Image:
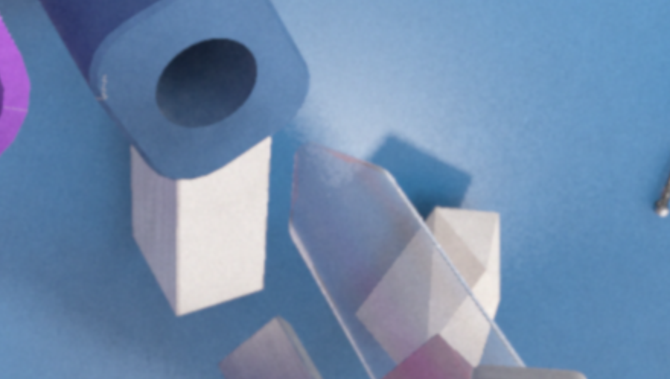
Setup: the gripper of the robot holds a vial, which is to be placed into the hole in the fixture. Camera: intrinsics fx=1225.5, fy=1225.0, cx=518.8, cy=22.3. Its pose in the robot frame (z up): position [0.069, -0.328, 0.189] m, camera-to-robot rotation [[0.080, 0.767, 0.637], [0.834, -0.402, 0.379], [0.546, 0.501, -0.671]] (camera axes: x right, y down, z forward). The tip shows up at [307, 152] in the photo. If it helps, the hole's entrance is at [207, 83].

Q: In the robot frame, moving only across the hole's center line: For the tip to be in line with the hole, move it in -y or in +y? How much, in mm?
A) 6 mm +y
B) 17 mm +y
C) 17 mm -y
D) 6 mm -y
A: D
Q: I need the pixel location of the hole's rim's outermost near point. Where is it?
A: [182, 50]
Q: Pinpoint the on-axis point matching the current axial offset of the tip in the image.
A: [262, 160]
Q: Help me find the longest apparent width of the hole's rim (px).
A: 109
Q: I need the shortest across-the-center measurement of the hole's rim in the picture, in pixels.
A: 81
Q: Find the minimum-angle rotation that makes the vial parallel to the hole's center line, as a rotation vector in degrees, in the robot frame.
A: [-4, 4, 0]
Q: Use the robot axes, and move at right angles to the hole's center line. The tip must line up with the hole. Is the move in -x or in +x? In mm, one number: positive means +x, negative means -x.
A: -2
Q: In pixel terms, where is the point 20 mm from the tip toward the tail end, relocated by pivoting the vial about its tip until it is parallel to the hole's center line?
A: [382, 251]
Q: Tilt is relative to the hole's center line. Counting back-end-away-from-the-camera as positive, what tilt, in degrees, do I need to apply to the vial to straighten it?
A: 4.4 degrees
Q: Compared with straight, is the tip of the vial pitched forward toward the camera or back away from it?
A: The tip is pitched back away from the camera.
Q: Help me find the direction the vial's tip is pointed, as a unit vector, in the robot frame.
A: [0.06, 0.07, -1.00]
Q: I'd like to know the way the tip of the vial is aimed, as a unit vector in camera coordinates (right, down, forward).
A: [-0.48, -0.48, 0.73]
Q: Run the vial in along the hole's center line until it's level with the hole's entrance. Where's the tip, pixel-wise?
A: [251, 77]
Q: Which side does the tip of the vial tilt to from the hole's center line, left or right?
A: right
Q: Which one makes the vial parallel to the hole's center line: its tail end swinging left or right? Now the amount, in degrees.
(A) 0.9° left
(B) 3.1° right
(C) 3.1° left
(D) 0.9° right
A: B
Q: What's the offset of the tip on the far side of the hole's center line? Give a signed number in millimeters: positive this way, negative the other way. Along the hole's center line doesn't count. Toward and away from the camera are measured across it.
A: 4
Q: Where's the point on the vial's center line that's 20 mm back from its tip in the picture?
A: [369, 249]
